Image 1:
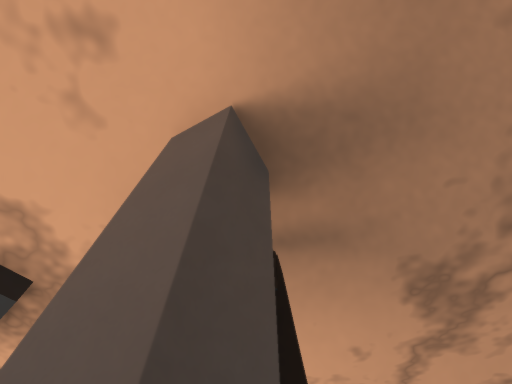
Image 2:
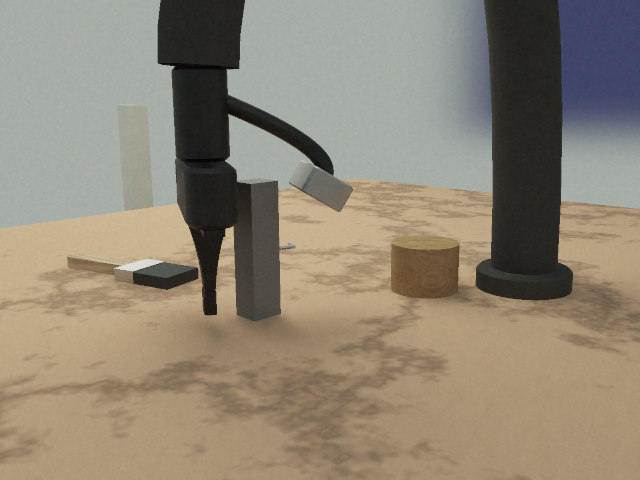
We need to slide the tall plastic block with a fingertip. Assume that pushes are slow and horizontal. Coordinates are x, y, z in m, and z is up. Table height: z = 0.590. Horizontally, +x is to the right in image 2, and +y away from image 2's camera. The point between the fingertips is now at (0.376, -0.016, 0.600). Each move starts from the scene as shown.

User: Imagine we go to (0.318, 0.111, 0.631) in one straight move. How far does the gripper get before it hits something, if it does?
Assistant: All the way

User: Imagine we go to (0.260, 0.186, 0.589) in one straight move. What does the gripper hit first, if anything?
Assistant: The paintbrush
